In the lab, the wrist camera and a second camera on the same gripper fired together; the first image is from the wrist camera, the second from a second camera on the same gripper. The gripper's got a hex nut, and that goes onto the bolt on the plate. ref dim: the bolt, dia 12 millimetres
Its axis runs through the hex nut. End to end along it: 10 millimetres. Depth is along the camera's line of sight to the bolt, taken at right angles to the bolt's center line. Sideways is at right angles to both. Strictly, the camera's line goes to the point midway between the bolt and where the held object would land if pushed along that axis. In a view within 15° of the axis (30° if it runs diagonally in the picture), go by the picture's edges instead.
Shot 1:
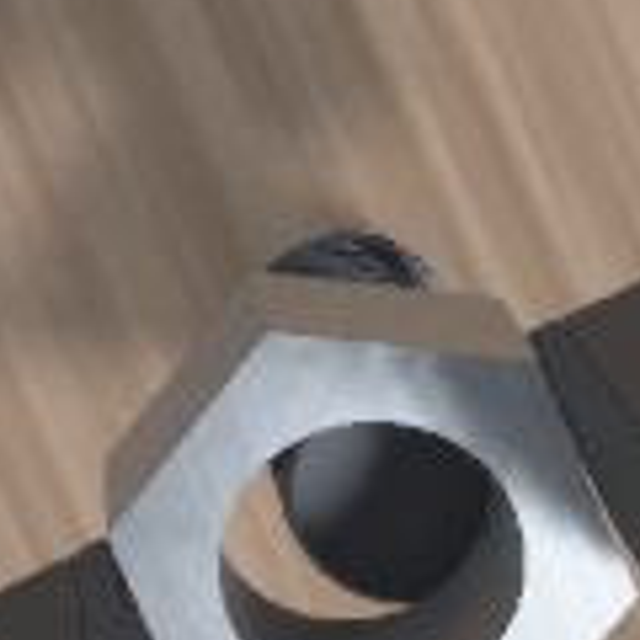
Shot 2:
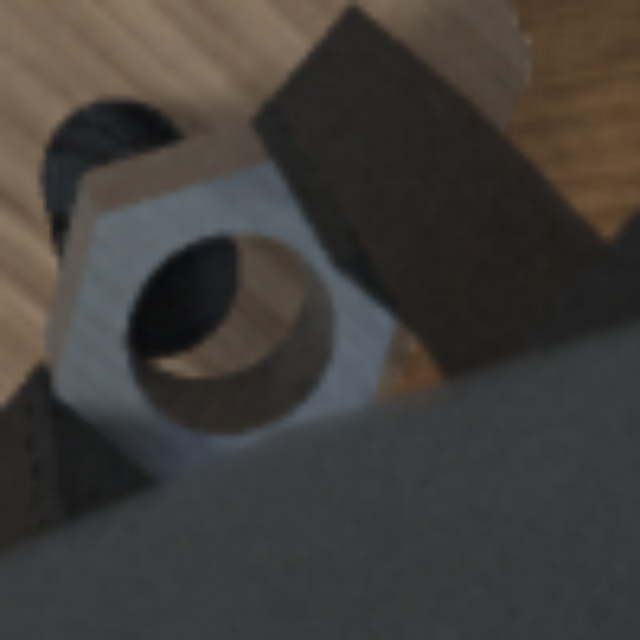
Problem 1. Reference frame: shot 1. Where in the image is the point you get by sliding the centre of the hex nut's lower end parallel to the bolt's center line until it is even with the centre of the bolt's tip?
(341, 471)
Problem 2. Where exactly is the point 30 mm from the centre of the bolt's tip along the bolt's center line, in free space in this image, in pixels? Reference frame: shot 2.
(212, 462)
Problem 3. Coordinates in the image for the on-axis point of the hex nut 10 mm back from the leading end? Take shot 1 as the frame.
(370, 564)
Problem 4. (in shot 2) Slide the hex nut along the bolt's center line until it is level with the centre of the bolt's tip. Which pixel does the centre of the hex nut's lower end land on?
(203, 272)
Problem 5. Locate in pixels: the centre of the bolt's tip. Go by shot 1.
(411, 490)
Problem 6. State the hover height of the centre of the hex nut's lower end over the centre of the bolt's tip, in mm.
2.3
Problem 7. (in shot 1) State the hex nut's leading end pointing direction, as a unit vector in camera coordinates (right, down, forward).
[0.07, -0.24, 0.97]
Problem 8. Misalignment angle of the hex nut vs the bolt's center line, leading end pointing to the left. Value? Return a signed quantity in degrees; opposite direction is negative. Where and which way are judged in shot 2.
1.0
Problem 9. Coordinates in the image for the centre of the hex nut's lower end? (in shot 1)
(347, 487)
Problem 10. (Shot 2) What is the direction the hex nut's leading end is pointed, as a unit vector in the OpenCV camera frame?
[0.02, -0.20, 0.98]
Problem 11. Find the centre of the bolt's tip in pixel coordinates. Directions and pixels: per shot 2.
(152, 279)
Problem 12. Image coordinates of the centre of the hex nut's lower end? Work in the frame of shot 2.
(207, 283)
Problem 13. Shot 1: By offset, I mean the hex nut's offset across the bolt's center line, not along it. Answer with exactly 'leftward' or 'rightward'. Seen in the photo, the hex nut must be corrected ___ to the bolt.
rightward
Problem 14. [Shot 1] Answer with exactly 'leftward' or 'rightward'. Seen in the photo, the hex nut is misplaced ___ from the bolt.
leftward
